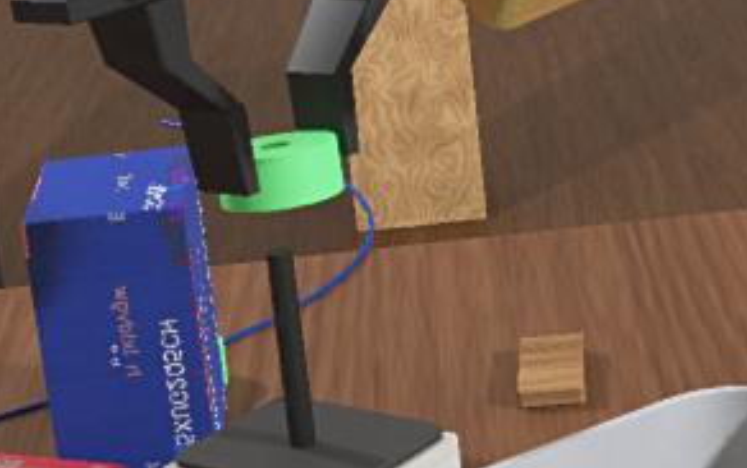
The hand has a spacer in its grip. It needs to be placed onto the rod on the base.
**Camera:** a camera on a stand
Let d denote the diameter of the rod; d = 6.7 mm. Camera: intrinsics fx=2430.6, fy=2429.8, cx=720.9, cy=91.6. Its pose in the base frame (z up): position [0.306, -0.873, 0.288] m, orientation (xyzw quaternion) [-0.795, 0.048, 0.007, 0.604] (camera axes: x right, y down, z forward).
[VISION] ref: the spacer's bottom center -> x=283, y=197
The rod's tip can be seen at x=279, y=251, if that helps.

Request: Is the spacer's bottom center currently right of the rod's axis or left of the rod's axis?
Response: right
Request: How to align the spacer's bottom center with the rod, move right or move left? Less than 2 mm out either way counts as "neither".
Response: left
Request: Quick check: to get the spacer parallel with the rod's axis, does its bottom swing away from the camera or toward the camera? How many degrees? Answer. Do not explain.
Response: away, 6 degrees
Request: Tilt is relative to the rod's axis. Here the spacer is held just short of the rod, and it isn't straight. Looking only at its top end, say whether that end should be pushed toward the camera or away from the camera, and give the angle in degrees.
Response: Toward the camera, 6°
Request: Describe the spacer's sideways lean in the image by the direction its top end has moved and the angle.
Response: Left, 2°
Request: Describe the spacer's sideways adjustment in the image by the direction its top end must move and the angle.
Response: Right, 2°
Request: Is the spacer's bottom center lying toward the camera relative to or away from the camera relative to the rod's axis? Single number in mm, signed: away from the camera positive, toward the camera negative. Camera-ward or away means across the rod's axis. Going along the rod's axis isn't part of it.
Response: 2.4
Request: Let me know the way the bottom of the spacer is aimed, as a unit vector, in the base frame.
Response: [0.05, -0.09, -0.99]
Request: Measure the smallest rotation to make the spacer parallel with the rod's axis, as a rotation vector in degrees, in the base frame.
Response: [5, 3, 0]
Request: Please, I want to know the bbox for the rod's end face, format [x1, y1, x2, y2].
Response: [265, 246, 292, 256]
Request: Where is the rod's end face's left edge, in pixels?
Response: x=265, y=253
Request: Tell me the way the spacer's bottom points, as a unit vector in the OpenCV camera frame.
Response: [0.12, 0.98, 0.18]
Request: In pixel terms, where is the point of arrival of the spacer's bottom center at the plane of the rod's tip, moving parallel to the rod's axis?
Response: x=289, y=247
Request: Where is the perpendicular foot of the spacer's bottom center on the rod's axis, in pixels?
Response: x=272, y=201
